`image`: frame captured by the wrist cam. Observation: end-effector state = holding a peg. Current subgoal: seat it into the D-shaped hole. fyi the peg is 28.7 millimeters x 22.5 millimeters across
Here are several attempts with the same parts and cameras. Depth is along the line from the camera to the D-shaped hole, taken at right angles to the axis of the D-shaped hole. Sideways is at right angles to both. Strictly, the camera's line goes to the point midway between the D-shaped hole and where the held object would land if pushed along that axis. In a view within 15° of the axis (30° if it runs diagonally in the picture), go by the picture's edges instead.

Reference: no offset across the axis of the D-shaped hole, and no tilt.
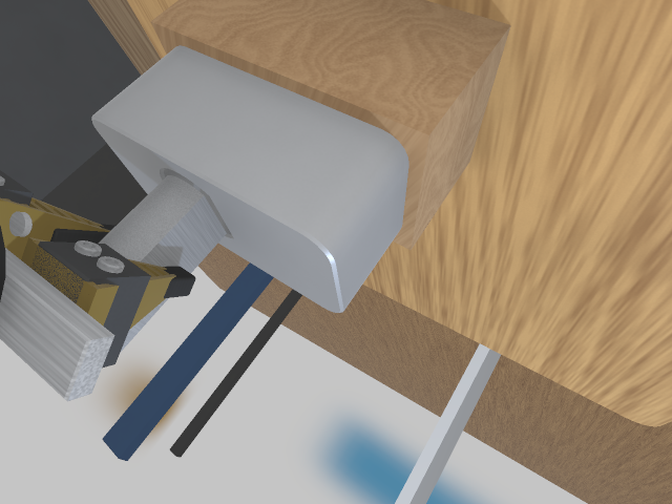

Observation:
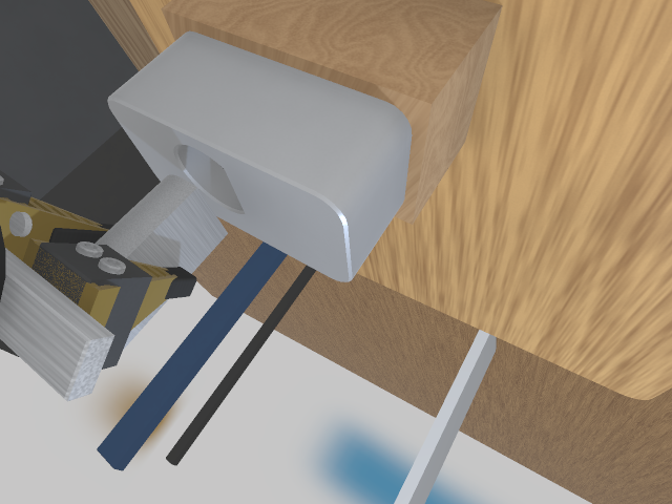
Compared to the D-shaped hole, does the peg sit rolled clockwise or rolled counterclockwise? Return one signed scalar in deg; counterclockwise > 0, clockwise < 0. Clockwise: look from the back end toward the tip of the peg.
+12
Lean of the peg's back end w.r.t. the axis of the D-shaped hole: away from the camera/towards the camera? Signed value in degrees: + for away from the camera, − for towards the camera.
-2

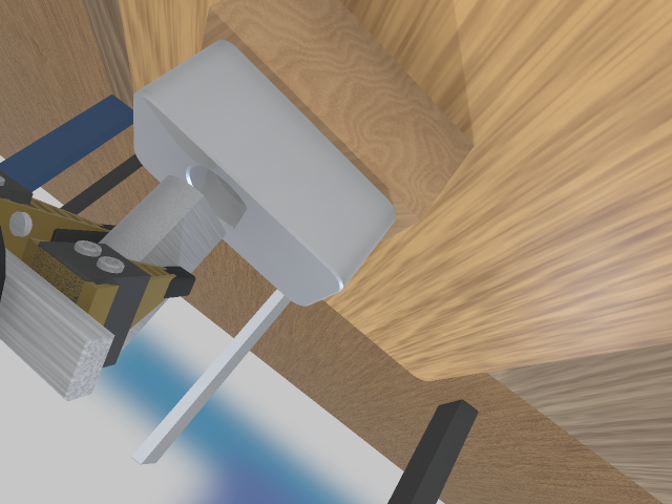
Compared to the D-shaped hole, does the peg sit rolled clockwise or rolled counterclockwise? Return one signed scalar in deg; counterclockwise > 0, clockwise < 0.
+30
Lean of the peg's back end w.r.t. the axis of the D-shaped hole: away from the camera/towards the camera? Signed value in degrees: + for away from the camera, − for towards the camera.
+6

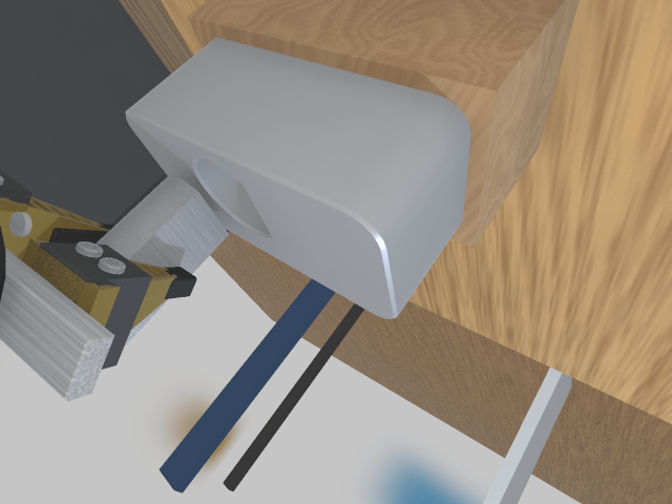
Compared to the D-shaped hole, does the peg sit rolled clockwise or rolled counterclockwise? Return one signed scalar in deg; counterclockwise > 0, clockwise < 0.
+2
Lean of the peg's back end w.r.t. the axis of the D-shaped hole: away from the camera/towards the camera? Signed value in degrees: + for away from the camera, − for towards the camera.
0

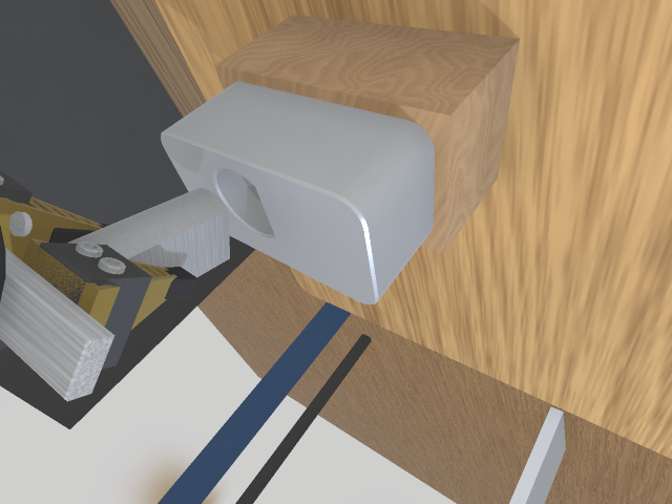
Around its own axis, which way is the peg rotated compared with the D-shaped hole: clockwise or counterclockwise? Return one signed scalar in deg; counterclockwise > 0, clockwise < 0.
-11
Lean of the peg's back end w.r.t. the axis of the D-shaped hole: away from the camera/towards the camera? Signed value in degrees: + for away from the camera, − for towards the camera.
-10

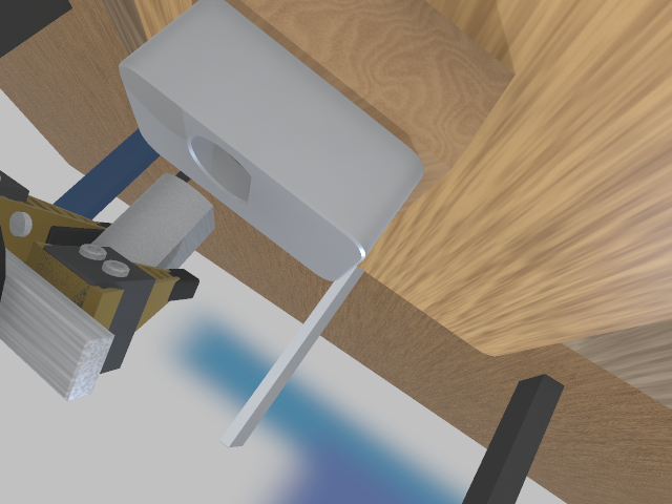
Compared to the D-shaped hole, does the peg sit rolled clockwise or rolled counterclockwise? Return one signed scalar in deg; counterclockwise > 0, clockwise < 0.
0
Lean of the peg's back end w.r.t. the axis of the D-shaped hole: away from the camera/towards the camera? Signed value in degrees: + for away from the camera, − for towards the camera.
0

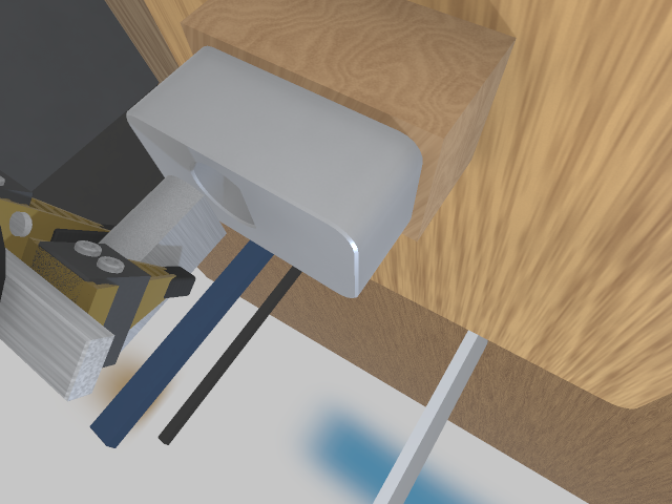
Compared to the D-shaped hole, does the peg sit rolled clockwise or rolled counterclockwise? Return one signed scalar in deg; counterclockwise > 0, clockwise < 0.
+2
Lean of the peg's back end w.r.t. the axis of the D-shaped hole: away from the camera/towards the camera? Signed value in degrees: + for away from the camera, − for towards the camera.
0

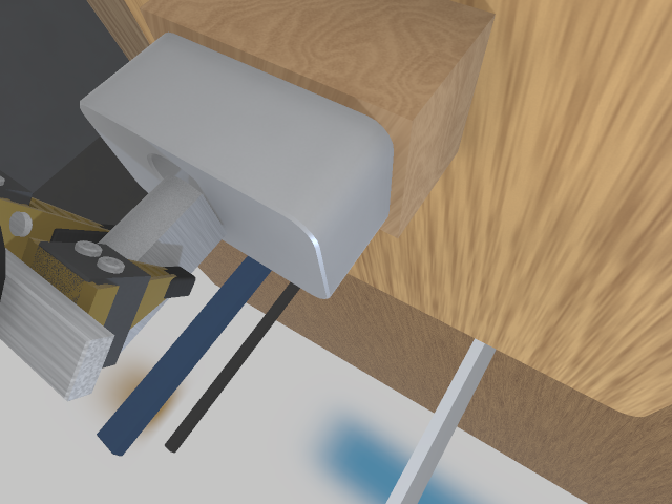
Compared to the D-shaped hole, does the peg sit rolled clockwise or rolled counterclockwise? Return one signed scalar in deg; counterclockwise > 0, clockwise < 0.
+3
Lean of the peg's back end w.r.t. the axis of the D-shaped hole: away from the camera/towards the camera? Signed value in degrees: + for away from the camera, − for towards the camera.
0
